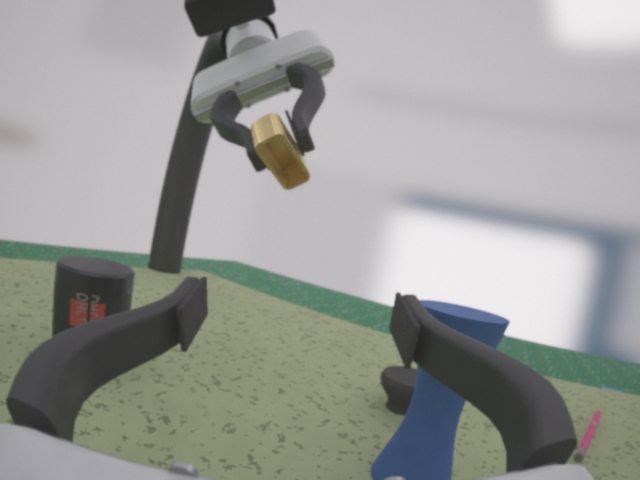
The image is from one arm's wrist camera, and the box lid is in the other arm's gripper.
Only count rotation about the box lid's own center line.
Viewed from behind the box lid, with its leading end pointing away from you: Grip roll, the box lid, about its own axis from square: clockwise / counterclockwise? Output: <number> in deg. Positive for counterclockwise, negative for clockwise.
-7
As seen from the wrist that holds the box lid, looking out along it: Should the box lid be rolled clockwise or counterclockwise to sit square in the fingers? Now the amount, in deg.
Counterclockwise, 7°
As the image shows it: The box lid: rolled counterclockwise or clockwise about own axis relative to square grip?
Counterclockwise
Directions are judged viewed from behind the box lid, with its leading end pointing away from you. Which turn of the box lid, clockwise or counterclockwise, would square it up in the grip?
Counterclockwise
